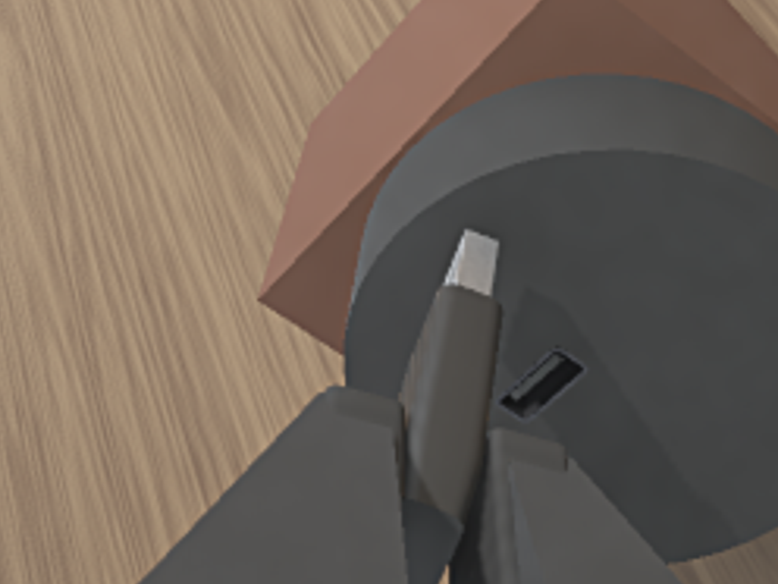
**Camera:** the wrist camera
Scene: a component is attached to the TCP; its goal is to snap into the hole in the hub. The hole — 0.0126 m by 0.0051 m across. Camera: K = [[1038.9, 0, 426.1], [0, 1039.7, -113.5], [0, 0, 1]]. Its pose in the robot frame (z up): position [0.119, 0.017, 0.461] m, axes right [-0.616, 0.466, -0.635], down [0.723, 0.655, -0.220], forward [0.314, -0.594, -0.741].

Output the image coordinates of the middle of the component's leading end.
[467, 271]
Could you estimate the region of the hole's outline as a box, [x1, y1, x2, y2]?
[497, 349, 585, 420]
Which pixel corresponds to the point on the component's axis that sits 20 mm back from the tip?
[444, 389]
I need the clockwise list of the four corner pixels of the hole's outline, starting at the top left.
[497, 402], [556, 349], [585, 368], [525, 420]
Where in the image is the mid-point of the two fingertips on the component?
[426, 469]
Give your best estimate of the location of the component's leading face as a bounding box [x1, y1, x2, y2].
[436, 227, 500, 314]
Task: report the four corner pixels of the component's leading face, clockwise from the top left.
[466, 227], [500, 240], [469, 314], [436, 301]
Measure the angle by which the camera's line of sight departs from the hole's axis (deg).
46
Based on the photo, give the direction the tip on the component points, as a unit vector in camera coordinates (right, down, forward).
[0.16, -0.29, 0.94]
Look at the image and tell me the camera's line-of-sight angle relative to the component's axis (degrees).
38
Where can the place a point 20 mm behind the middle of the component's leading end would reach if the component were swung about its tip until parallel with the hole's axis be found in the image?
[462, 400]
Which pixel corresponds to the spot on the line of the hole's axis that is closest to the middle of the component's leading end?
[542, 413]
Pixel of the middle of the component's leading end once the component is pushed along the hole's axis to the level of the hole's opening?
[468, 247]
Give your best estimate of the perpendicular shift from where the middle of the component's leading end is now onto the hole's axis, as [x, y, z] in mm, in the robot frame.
[11.6, 14.5, -16.6]
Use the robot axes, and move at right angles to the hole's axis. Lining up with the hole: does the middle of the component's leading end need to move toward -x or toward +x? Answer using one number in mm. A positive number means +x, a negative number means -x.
+11.6
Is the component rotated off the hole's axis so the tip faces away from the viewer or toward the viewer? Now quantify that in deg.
4 degrees away
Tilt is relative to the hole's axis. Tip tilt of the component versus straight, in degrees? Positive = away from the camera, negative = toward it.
+4°
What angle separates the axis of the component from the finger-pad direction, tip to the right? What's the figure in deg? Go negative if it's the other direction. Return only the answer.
+9
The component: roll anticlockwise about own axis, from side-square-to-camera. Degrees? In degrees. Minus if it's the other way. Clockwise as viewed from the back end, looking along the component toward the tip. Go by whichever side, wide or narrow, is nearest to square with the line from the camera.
-9
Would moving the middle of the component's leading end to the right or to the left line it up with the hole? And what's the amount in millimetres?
9.5 mm right
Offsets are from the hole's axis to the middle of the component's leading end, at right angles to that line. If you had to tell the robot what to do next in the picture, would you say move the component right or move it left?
I'd say move it right.
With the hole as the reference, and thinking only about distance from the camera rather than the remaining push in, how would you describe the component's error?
Closer to the camera than the target
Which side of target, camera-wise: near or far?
Near.
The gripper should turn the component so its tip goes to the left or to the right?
So the tip goes to the left.
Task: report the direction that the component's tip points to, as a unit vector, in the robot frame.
[-0.01, -0.67, -0.74]
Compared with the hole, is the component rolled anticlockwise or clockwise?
Anticlockwise
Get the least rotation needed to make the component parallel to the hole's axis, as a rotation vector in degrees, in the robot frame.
[-7, 0, 0]
